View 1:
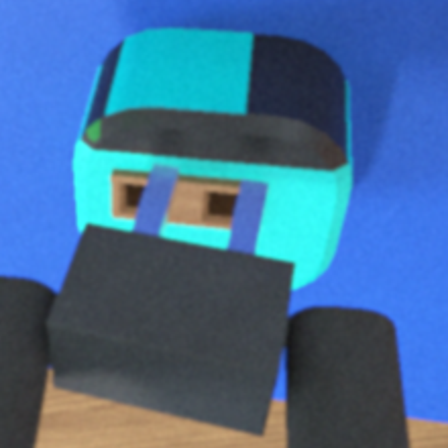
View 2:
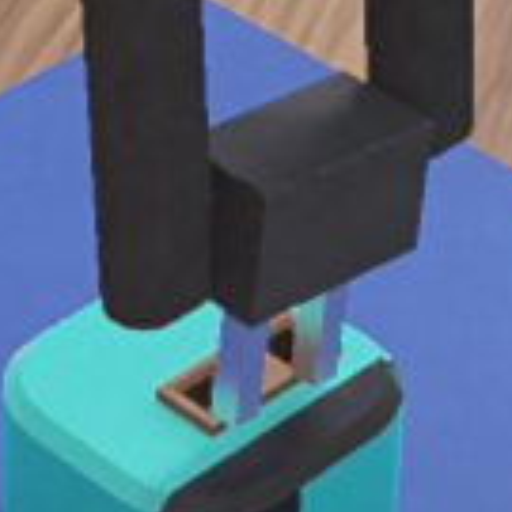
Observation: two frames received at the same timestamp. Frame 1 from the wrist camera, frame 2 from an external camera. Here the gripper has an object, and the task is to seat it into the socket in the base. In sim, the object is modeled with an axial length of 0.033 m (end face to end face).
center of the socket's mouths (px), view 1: (182, 204)
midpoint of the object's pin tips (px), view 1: (209, 182)
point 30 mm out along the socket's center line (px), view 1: (155, 379)
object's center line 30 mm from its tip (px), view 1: (162, 361)
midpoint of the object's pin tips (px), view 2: (274, 394)
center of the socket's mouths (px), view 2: (250, 364)
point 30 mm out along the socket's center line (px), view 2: (260, 137)
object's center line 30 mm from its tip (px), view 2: (303, 152)
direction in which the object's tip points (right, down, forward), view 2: [-0.07, 0.92, 0.38]
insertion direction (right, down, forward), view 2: [0.00, 0.90, 0.44]
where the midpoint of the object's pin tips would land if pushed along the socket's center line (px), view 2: (273, 410)
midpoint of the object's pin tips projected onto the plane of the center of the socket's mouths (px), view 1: (210, 171)
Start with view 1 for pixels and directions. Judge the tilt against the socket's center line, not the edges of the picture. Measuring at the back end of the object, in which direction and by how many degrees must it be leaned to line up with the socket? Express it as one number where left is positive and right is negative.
-5°
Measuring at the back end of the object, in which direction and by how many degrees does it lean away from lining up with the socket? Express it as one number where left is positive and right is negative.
+5°
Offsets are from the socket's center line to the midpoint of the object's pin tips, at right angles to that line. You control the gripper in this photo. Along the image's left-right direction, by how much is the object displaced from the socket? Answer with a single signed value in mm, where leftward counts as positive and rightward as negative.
-3 mm
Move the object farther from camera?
Yes
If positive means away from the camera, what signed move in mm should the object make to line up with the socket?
+7 mm
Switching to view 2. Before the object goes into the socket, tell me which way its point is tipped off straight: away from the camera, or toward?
Toward
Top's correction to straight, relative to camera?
4° toward the camera.
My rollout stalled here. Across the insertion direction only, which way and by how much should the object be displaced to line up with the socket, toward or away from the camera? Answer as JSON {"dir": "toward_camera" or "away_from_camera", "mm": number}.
{"dir": "away_from_camera", "mm": 7}
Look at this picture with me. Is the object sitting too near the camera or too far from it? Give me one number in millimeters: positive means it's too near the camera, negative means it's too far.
+7 mm
